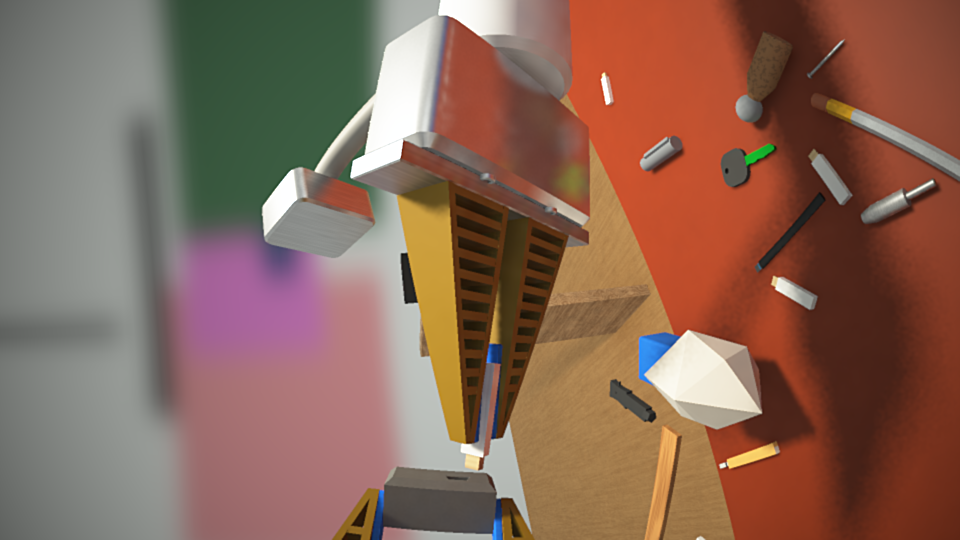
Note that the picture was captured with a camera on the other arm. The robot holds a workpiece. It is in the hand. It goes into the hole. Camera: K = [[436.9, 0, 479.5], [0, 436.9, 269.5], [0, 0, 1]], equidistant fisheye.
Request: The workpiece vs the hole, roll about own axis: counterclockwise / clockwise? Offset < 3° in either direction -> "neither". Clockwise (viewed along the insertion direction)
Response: clockwise

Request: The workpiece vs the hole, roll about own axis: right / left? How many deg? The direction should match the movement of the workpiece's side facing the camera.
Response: left, 29.9°

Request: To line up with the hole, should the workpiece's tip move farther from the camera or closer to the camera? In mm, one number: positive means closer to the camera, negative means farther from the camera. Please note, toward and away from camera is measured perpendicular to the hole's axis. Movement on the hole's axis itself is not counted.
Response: 9

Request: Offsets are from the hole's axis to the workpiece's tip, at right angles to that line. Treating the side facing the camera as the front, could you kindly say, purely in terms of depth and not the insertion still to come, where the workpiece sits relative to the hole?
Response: Behind it

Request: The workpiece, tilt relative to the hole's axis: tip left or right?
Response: left

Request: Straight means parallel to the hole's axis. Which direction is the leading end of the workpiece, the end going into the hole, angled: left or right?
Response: left

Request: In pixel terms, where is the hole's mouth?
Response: (457, 478)

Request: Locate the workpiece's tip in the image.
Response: (472, 468)

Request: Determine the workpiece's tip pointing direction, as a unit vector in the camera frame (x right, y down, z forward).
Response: [-0.12, 0.98, -0.17]

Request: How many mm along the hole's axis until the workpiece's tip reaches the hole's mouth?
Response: 1 mm

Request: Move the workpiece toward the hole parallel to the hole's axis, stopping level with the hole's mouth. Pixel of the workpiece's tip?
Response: (472, 471)
